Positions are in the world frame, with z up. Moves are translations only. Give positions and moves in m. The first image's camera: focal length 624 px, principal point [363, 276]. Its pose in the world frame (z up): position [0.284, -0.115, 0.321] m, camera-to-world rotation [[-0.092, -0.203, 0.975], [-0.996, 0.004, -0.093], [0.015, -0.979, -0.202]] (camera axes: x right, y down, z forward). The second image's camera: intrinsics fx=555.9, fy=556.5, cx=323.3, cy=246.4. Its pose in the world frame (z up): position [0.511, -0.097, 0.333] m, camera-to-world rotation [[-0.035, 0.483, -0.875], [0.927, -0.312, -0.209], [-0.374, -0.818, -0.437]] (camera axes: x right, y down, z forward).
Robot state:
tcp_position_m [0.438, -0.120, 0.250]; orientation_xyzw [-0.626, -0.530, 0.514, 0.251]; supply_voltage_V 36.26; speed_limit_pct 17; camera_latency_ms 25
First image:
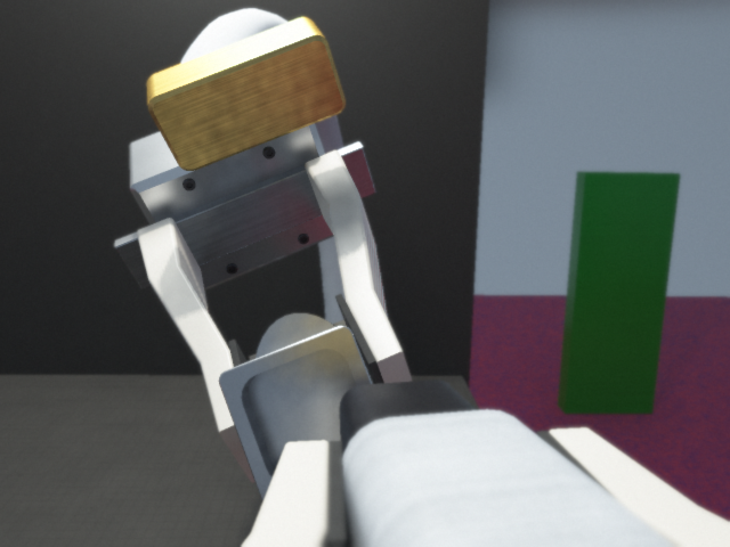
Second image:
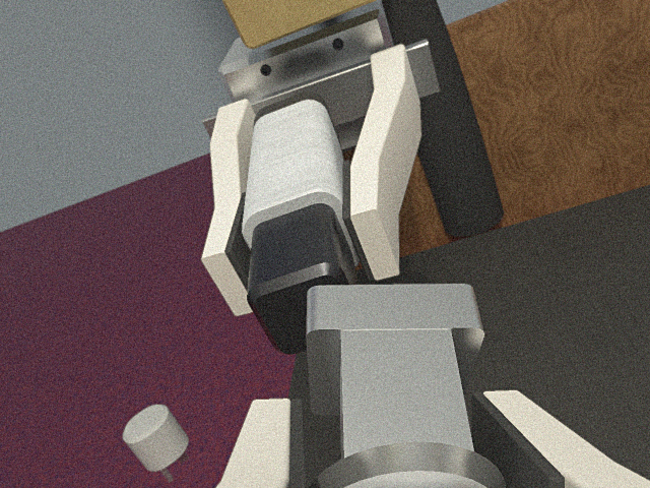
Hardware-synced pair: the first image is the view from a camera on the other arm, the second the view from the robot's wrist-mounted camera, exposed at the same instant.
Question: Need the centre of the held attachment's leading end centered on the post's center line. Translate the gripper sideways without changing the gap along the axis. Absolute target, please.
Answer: [0.439, -0.138, 0.249]
